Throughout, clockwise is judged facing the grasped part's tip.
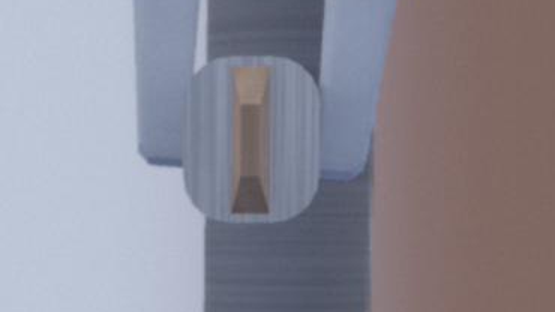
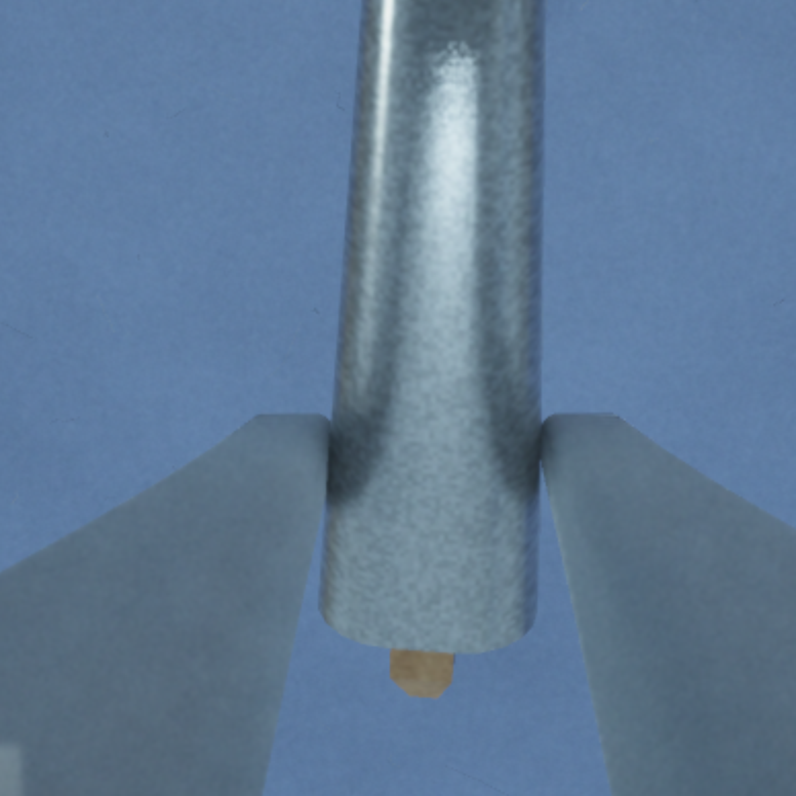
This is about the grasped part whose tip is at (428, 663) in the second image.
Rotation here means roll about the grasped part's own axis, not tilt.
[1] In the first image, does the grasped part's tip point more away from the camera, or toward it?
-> toward
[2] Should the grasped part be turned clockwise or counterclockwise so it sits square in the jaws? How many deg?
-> clockwise, 4°
